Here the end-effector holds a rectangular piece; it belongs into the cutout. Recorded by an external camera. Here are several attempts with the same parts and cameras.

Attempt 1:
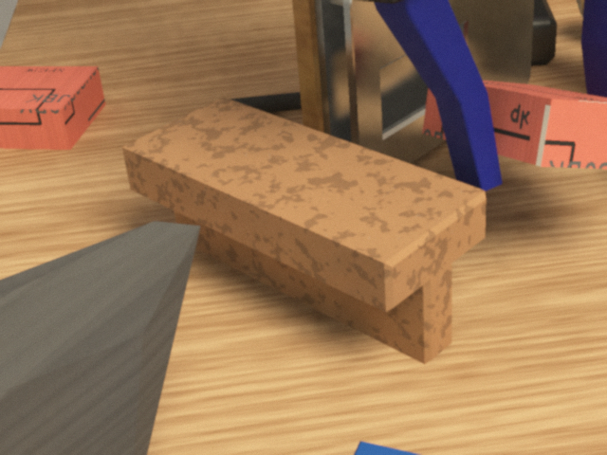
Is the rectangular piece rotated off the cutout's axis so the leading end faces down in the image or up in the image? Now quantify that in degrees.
2.6° down

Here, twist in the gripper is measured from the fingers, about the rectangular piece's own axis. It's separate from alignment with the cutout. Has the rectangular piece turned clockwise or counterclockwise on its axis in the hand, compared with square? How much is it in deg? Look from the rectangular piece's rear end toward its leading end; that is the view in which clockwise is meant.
21.4° clockwise

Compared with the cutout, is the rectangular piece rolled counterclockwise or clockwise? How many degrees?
21.4° clockwise

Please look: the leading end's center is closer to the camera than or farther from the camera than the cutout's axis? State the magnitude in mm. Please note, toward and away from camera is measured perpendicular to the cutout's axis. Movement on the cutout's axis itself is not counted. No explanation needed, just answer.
7.2 mm closer

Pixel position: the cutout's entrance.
(426, 78)

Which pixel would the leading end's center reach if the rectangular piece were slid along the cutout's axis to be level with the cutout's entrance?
(409, 87)

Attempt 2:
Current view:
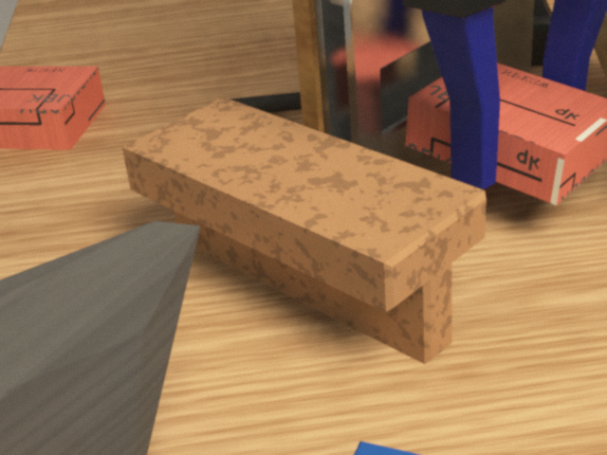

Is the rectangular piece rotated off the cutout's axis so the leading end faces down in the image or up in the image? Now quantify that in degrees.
2.8° up

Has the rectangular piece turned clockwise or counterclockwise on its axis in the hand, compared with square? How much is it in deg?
3.6° counterclockwise

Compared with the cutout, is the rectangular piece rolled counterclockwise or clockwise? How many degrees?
1.3° clockwise

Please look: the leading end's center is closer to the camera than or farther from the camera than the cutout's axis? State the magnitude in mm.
3.1 mm farther

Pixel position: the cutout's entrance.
(426, 78)

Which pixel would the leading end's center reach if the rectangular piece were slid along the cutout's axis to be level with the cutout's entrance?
(427, 95)

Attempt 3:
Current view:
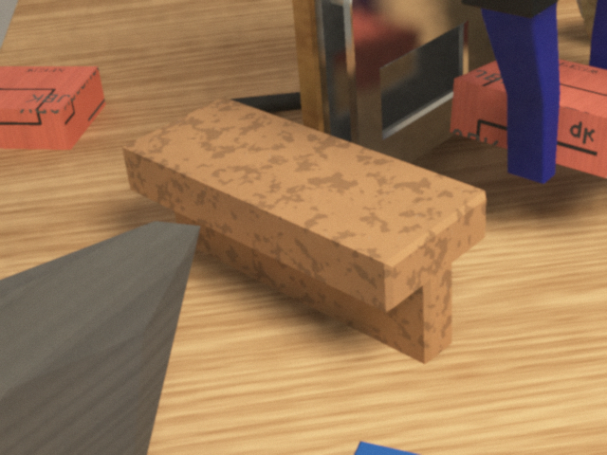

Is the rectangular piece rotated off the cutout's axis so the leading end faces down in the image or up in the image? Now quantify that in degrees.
0.9° down

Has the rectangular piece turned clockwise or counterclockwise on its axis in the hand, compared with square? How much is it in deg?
7.5° clockwise

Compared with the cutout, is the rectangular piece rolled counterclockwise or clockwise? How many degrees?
7.5° clockwise

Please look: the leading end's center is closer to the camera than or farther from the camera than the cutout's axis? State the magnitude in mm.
3.0 mm farther

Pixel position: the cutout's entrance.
(426, 78)

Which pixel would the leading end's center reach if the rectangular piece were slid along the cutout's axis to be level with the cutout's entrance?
(433, 75)

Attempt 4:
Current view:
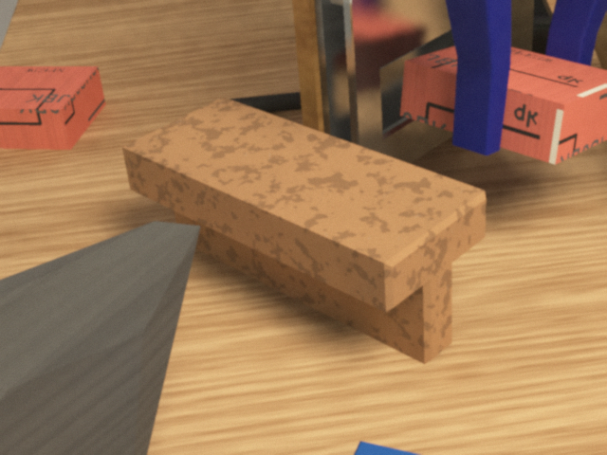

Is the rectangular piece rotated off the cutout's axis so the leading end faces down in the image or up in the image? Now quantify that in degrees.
0.0°

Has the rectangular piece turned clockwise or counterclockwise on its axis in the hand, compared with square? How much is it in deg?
0.0°

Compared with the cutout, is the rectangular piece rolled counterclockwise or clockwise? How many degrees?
9.9° clockwise

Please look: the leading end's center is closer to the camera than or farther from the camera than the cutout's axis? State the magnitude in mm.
7.4 mm closer

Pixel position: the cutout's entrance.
(426, 78)

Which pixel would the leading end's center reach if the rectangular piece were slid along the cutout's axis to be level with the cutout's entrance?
(414, 68)
